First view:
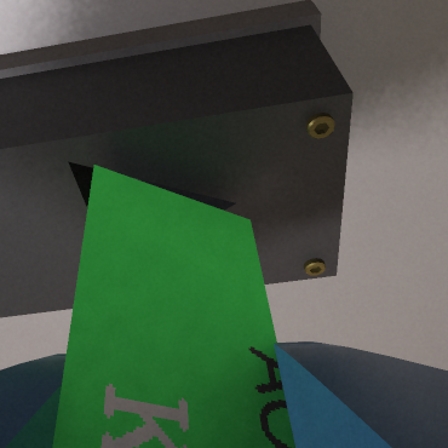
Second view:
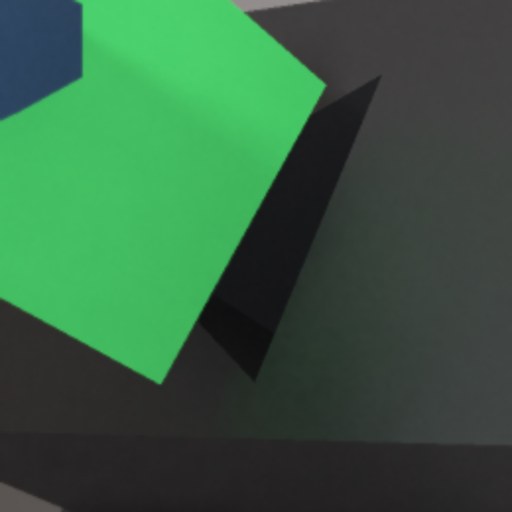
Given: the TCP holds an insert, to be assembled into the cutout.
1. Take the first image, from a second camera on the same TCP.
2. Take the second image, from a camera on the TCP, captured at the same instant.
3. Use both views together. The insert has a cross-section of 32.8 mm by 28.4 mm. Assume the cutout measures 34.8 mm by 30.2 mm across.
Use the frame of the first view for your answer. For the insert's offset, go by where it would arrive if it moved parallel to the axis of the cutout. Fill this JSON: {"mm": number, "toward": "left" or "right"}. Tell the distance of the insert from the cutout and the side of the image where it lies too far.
{"mm": 2.9, "toward": "right"}

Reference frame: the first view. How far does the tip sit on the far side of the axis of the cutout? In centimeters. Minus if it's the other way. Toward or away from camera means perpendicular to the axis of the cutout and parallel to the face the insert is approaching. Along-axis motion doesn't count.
-0.27

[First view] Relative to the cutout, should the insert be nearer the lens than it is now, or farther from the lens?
Farther
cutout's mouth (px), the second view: (248, 221)
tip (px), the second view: (184, 218)

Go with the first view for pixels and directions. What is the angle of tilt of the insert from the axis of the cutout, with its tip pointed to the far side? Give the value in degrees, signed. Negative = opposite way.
0
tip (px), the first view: (154, 224)
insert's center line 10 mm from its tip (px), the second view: (109, 167)
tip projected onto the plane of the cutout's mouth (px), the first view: (154, 207)
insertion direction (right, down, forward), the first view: [-0.03, -0.64, 0.77]

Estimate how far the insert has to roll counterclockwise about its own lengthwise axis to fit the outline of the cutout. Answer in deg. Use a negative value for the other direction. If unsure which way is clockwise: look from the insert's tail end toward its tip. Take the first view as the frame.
7

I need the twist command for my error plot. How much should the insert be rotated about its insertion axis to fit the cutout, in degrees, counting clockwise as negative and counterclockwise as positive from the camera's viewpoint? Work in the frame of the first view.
7°
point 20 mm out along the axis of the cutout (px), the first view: (138, 301)
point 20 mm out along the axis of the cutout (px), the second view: (101, 115)
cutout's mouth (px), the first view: (140, 216)
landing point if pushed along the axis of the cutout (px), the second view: (216, 240)

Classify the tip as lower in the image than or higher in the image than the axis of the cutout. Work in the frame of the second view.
lower

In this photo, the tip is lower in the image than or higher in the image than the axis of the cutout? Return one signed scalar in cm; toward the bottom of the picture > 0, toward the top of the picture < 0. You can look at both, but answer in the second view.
0.33
